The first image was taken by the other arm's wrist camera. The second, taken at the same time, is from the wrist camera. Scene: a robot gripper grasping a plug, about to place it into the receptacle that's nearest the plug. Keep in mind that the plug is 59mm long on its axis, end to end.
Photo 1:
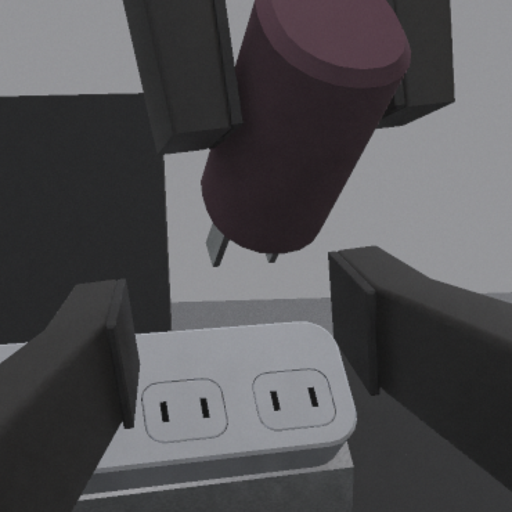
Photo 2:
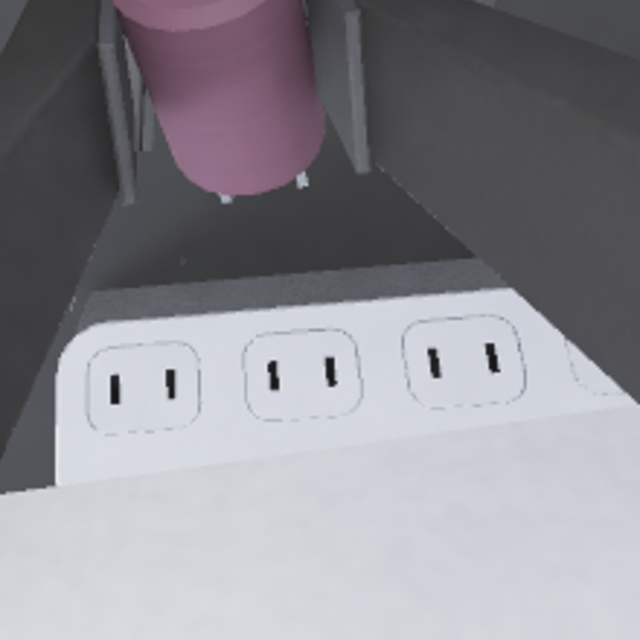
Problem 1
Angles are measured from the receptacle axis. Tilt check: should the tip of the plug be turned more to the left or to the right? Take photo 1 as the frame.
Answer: right
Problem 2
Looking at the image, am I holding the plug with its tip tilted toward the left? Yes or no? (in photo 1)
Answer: Yes
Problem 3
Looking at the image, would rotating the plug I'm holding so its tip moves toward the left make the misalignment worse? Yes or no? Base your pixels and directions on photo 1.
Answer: Yes
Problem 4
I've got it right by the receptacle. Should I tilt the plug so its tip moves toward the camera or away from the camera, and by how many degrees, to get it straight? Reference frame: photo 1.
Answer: Tip away from the camera, 2°
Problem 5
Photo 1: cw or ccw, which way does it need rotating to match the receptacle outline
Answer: cw
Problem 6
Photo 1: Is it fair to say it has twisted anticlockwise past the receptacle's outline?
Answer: Yes
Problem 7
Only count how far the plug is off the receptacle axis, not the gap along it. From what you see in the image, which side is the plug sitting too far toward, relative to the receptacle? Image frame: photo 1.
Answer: The right
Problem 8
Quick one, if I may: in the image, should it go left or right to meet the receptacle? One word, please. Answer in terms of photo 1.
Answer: left
